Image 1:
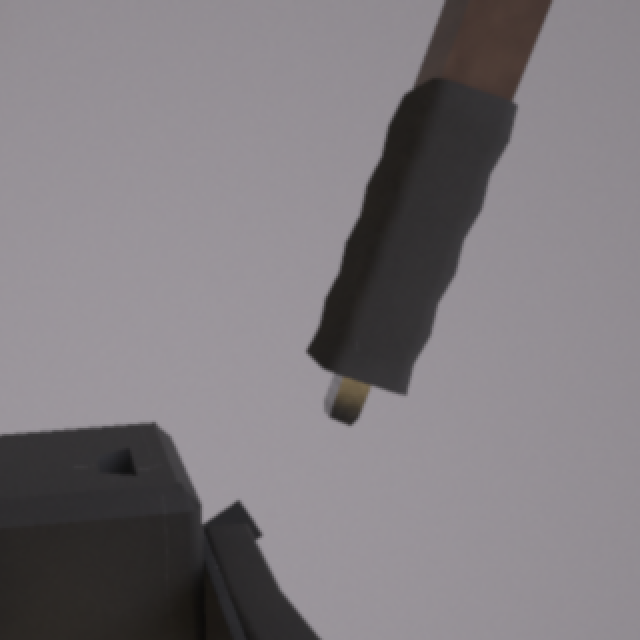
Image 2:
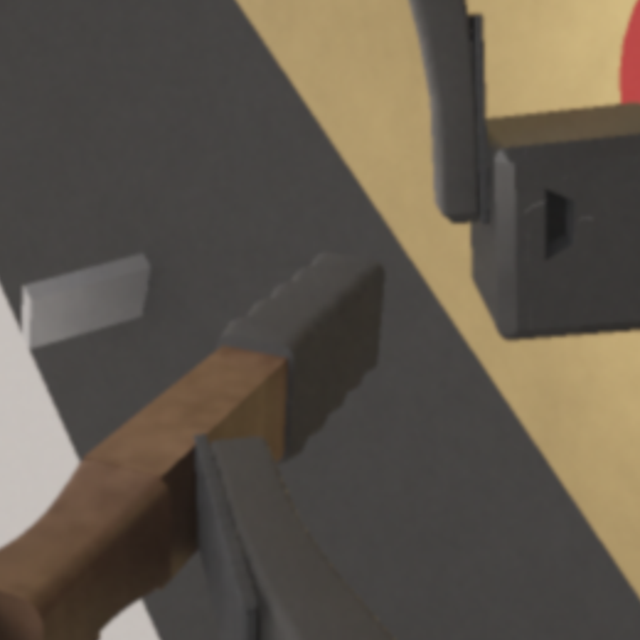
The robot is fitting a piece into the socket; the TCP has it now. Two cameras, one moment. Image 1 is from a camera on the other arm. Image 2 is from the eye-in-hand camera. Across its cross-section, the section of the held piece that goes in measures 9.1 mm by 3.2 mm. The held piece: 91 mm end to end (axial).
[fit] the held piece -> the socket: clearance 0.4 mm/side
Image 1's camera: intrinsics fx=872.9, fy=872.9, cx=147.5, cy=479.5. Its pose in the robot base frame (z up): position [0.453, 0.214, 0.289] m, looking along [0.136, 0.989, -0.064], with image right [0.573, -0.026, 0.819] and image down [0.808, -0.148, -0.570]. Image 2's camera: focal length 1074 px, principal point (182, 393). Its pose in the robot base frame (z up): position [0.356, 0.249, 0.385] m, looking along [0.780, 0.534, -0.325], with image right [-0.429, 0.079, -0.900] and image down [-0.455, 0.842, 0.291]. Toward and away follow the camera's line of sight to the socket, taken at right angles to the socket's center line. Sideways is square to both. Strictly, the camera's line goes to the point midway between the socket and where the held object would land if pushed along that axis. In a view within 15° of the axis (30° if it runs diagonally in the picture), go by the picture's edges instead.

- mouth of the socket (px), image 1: (115, 462)
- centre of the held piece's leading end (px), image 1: (336, 417)
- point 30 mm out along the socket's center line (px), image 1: (96, 190)
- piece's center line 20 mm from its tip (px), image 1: (395, 262)
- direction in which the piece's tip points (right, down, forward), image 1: [-0.30, 0.91, 0.28]
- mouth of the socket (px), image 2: (560, 223)
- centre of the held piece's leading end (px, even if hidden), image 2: (359, 300)
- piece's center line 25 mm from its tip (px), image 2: (296, 359)
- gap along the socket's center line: 0.8 mm
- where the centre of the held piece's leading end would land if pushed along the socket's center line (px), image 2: (358, 298)
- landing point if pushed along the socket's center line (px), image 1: (335, 422)
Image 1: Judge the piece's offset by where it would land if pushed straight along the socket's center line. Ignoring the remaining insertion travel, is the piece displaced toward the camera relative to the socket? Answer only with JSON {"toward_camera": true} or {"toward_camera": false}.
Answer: {"toward_camera": false}
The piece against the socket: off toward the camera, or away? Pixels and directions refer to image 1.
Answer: away
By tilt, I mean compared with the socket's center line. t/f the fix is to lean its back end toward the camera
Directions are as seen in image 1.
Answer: true
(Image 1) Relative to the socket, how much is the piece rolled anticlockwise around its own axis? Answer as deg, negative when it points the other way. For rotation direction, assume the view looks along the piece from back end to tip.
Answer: -8
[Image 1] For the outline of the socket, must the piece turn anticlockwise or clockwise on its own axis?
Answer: anticlockwise
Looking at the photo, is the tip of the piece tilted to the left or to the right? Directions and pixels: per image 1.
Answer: To the left.
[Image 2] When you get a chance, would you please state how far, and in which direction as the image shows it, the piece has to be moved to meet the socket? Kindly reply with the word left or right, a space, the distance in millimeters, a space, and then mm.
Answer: right 30.0 mm
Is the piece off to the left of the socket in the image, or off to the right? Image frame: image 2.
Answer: It's off to the left.
